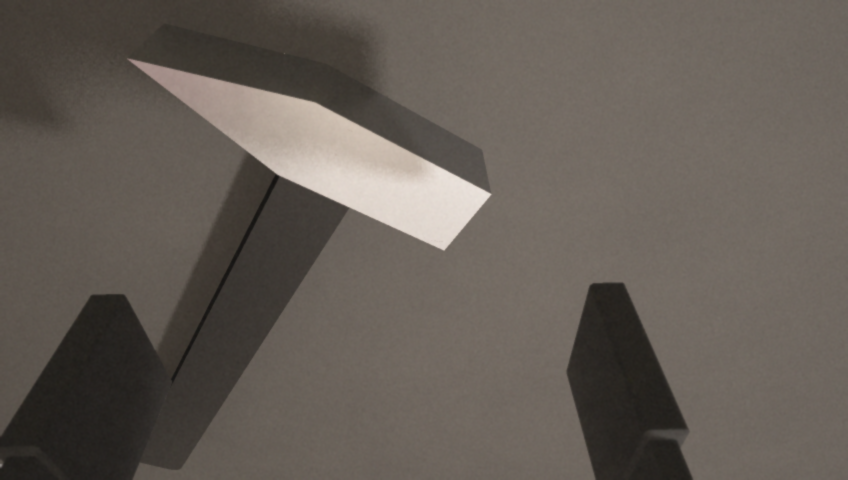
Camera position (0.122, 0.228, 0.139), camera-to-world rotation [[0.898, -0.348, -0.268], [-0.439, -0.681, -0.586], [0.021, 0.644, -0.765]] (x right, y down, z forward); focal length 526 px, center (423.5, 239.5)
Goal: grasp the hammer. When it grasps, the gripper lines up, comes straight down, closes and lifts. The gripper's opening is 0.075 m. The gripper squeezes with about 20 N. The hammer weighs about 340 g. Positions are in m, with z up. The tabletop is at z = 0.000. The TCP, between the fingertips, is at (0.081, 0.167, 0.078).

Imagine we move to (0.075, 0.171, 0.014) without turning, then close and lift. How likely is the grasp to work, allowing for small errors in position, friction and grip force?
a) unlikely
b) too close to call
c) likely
b

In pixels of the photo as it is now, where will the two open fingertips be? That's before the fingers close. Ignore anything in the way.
(212, 147) and (491, 142)

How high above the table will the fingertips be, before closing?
0.014 m

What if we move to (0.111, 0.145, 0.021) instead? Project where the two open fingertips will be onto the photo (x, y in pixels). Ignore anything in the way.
(377, 186) and (654, 180)

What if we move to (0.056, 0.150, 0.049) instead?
(169, 315) and (467, 308)

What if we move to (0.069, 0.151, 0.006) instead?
(248, 195) and (493, 190)

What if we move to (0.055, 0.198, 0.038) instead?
(19, 143) and (372, 136)

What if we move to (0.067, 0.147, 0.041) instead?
(218, 287) and (506, 281)

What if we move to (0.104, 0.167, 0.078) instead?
(257, 299) and (710, 289)

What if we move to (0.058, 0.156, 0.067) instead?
(127, 360) and (471, 351)
